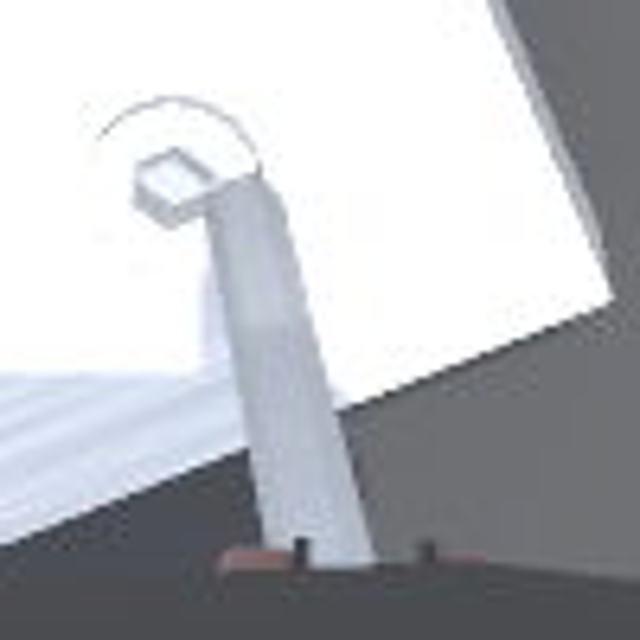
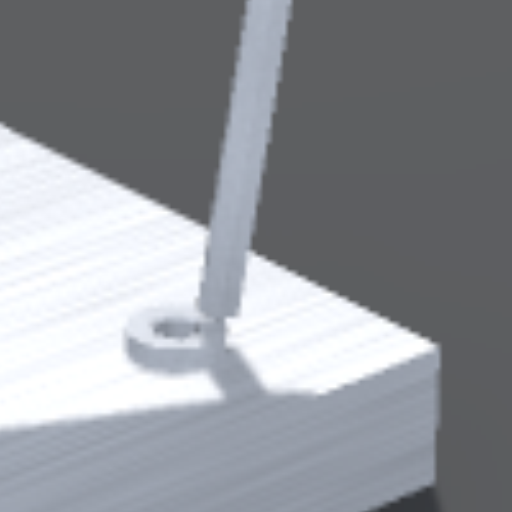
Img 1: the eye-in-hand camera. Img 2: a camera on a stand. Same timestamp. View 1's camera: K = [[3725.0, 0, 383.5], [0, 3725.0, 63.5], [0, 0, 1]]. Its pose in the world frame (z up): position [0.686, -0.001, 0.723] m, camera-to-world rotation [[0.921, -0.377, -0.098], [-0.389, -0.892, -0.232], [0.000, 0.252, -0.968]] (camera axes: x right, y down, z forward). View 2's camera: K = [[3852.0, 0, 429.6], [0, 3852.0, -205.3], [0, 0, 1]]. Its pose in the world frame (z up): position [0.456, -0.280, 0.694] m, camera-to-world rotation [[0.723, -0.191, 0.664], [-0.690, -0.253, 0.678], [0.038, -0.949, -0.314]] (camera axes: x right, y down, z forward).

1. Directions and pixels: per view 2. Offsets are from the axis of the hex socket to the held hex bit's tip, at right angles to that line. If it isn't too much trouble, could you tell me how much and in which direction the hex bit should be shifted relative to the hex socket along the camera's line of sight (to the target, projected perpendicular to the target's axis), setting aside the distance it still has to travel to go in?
0.7 mm toward the camera

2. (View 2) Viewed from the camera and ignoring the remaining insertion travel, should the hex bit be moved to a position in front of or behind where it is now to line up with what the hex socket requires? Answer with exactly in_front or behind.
in_front

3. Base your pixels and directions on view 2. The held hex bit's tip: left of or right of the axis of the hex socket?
Right

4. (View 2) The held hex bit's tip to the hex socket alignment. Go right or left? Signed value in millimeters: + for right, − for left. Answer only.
-3.6

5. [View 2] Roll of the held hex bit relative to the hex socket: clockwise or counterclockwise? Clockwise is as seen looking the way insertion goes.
Clockwise

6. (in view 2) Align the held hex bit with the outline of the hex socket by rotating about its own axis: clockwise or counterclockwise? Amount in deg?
8° counterclockwise

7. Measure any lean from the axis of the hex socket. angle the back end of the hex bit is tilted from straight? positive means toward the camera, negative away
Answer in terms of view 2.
+2°

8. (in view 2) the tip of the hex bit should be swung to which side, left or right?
right

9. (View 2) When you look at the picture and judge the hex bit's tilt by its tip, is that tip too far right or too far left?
The tip is too far left.
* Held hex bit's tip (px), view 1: (243, 207)
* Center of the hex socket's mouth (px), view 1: (172, 191)
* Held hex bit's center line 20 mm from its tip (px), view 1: (277, 361)
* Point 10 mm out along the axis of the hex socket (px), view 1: (161, 250)
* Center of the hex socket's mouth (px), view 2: (176, 326)
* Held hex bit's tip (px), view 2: (217, 310)
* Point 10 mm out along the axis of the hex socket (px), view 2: (178, 222)
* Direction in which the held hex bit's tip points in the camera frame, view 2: [-0.17, 0.93, 0.33]
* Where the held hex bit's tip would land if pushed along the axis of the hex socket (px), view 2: (217, 323)
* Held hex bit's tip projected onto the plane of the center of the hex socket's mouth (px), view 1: (244, 199)

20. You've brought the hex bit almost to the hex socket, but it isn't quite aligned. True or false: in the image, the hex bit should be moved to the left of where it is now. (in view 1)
True

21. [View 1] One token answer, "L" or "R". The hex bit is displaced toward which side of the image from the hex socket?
R
